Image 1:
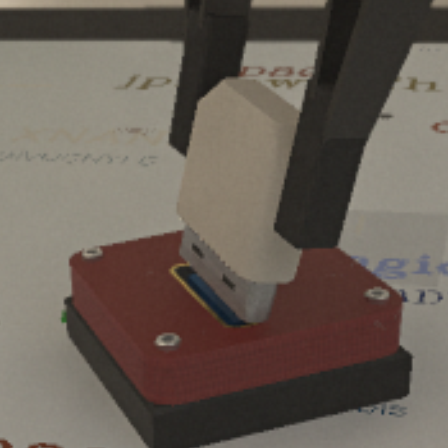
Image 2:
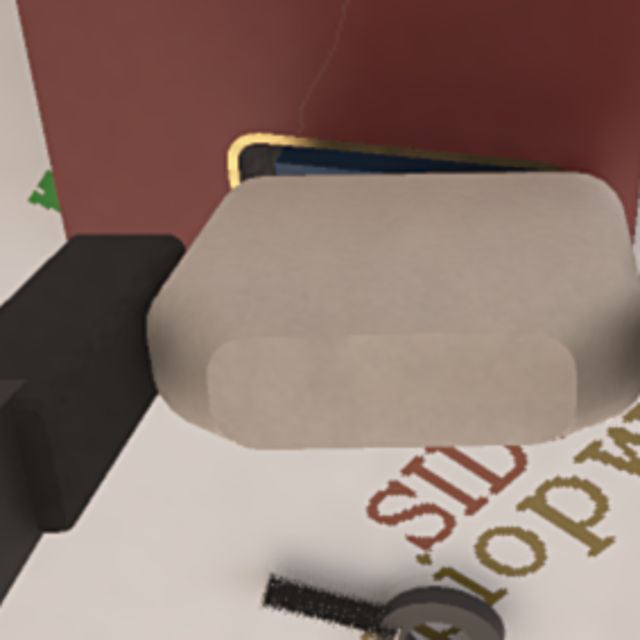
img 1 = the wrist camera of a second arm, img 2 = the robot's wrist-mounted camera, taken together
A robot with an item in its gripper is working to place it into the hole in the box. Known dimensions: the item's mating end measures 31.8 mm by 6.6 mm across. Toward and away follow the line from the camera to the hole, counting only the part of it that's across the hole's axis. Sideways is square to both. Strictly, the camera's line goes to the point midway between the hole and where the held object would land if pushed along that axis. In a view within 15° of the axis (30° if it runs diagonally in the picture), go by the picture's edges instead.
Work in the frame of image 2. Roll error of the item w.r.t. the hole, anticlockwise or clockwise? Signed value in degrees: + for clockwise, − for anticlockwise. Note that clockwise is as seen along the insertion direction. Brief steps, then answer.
Across its leading end, its midline runs from (263, 207) to (596, 203)
Matched to the hole, that would run from (262, 196) to (596, 215)
So it's rolled about 4° anticlockwise
Answer: -4
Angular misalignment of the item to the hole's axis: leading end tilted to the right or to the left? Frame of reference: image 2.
left
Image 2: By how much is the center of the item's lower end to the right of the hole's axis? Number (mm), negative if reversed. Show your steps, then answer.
Leading end at (430, 205), hole at (401, 188)
Gap along the axis ≈ 3.1 mm
Pushed straight in, it lands at (436, 189)
Its miss has a component of 32.8 px to the right
Scale that way ≈ 10.3 px/mm
Offset = 32.8 / 10.3 = 3.2 mm
Answer: +3.2
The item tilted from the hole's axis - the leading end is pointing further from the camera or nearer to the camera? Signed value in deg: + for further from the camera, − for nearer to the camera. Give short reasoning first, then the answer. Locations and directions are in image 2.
If it were straight, the item would be seen about 33° from end-on
It's seen about 20° from end-on
Its tail end leans 33 - 20 = 13° nearer to the camera, so its leading end points further from the camera
Answer: +13
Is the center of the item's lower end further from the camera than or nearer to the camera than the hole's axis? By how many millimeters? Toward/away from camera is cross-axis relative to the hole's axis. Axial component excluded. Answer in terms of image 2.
nearer, 1.2 mm
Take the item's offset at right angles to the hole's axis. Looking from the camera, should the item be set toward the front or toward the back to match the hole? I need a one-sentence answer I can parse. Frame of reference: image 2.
It should be set toward the back.
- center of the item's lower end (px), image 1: (222, 285)
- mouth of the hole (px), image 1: (214, 293)
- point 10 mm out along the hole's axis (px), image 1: (214, 247)
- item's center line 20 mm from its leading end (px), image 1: (245, 191)
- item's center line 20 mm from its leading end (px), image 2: (414, 288)
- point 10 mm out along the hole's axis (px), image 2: (381, 243)
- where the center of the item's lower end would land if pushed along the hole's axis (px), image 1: (222, 299)
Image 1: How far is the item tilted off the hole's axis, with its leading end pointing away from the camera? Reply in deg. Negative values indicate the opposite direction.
+1
